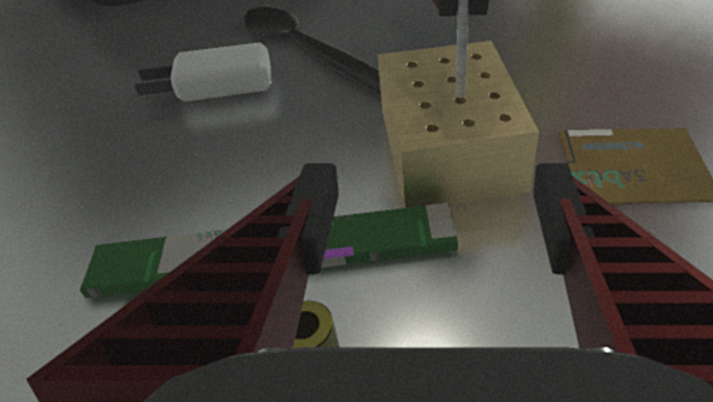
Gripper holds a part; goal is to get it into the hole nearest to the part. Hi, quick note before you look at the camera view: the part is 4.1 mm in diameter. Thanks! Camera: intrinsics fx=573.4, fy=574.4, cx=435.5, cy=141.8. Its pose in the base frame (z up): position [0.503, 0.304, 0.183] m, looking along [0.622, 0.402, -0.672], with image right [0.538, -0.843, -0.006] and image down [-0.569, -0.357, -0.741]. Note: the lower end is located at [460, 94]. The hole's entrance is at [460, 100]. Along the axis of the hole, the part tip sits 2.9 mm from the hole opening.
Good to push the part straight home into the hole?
Yes. It's lined up and straight, so slide it straight in.
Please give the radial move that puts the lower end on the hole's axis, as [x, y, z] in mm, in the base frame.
[0.0, 0.1, 0.0]
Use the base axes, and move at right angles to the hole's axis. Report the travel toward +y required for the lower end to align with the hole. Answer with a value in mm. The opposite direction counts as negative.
0
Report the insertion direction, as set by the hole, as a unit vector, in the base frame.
[0.00, 0.00, -1.00]
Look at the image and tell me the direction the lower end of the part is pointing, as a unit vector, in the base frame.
[0.00, 0.00, -1.00]
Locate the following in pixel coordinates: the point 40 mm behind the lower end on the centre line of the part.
[463, 8]
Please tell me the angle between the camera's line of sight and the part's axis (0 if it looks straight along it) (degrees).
53 degrees
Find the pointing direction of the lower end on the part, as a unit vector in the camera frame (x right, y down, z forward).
[0.01, 0.74, 0.67]
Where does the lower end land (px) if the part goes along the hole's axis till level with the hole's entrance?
[460, 100]
